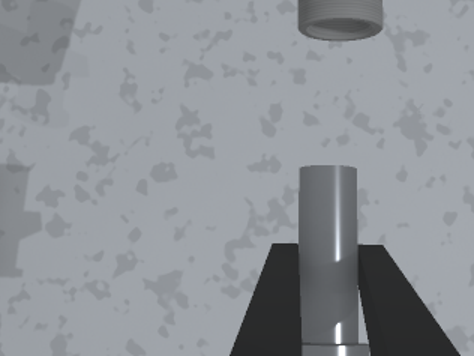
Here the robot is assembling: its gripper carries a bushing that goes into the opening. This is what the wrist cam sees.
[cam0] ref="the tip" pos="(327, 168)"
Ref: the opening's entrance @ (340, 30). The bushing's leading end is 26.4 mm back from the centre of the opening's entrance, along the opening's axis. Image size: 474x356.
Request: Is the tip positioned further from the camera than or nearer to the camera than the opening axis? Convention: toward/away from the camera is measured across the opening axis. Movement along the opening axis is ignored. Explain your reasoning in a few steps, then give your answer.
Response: Tip at (327, 168), opening at (340, 30)
Gap along the axis ≈ 26.4 mm
Pushed straight in, it lands at (326, 34)
Its miss has a component of 4.3 px further from the camera
Scale that way ≈ 1.44 px/mm
Offset = 4.3 / 1.44 = 3.0 mm
Answer: further
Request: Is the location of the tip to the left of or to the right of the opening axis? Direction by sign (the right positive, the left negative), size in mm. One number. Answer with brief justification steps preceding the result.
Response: Tip at (327, 168), opening at (340, 30)
Gap along the axis ≈ 26.4 mm
Pushed straight in, it lands at (326, 34)
Its miss has a component of 14.7 px to the left
Scale that way ≈ 5.08 px/mm
Offset = 14.7 / 5.08 = 2.9 mm
Answer: -2.9
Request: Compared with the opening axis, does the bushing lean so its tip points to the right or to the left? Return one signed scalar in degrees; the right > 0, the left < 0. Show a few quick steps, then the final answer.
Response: Tip at (327, 168)
30 mm back along its center line: (328, 337)
If it were straight, that would be at (330, 337)
The difference has a component of 2.0 px to the left
At about 5.59 px/mm, that's 2.0 / 5.59 = 0.4 mm
Its rear end leans asin(0.4 / 30) = 1° that way, so its tip points to the right
Answer: 1
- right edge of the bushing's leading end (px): (356, 168)
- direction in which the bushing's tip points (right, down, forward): [0.01, -0.95, 0.31]
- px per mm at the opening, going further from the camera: 1.5
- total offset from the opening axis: 4.1 mm
